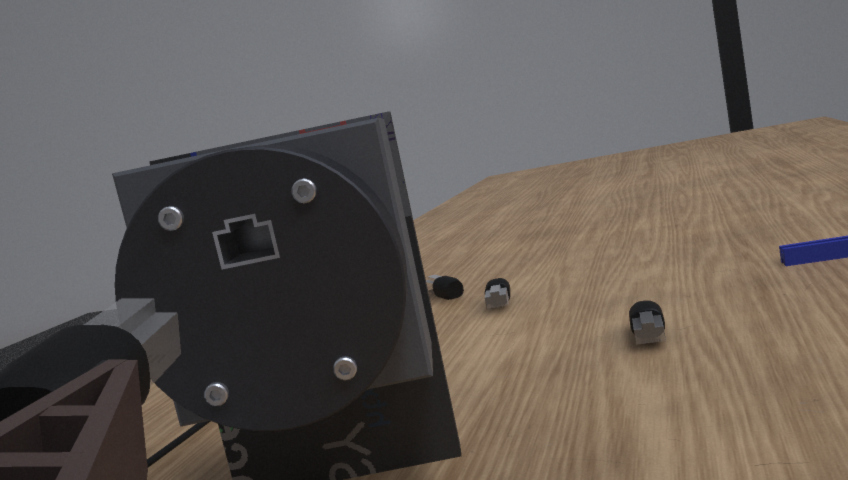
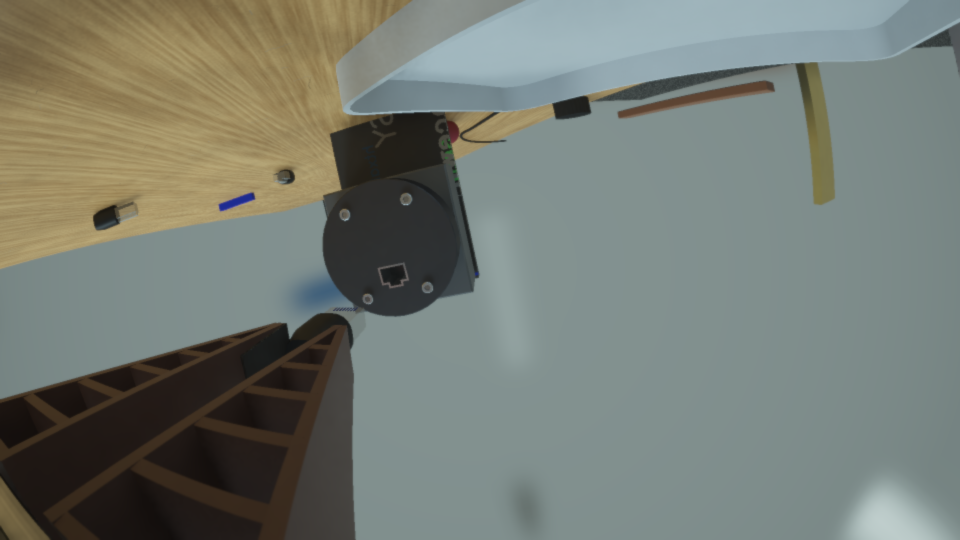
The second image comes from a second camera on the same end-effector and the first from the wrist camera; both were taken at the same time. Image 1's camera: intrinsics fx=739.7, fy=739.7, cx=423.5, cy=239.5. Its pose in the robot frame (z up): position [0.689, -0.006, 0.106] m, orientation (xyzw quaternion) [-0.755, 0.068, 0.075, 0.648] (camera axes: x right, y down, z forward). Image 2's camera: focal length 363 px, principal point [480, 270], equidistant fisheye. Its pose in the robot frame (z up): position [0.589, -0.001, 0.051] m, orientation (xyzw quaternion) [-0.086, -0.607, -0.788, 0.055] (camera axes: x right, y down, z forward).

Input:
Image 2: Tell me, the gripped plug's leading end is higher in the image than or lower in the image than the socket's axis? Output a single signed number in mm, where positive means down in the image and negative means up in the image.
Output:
-3.3
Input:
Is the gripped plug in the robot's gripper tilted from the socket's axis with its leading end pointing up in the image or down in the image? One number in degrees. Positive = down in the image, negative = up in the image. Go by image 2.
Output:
3
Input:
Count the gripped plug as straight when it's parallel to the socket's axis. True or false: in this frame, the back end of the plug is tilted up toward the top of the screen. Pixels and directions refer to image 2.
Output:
True
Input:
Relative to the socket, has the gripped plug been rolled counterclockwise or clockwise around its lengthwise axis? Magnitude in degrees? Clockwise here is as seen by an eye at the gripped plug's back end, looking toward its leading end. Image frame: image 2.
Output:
clockwise, 11°
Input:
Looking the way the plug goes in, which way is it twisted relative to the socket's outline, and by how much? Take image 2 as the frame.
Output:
Clockwise, 11°
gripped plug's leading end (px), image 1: [141, 333]
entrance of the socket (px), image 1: [246, 244]
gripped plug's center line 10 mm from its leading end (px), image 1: [114, 356]
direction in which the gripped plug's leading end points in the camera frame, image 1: [0.01, -0.20, 0.98]
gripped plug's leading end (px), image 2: [348, 316]
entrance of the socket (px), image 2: [393, 274]
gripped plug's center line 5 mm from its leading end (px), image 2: [343, 321]
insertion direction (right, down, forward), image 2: [0.02, -0.26, 0.97]
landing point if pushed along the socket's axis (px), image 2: [395, 267]
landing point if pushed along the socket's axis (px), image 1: [241, 258]
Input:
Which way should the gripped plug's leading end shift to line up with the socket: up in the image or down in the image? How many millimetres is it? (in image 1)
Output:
up, 3.3 mm
